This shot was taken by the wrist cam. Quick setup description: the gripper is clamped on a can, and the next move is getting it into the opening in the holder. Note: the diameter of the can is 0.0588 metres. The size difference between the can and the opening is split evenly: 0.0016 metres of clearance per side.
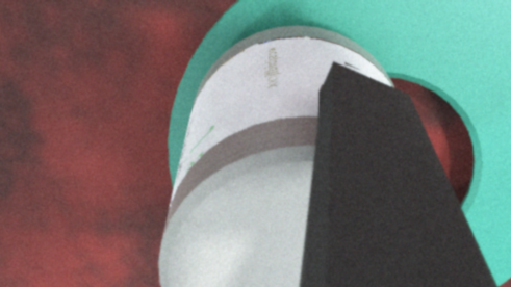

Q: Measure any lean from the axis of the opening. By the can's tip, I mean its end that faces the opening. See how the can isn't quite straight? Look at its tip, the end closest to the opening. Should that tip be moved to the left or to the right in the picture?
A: Right
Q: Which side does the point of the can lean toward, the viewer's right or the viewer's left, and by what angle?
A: The viewer's left, 3.5°
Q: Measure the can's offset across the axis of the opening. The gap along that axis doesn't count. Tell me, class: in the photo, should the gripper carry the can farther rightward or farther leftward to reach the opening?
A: It should carry it farther rightward.
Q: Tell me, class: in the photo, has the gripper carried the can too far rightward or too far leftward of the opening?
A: It has carried it too far leftward.
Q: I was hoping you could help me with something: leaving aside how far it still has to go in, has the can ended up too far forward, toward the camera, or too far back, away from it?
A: forward
